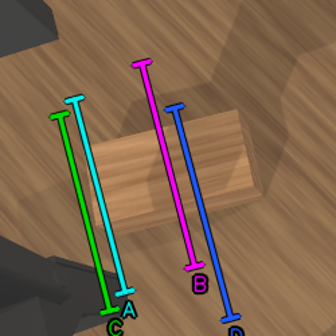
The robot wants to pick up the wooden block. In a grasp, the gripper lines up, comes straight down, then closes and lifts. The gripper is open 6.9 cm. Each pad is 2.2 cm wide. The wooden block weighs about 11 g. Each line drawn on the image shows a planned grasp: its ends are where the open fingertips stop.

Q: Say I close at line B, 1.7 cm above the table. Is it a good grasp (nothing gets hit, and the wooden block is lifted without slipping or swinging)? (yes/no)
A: no
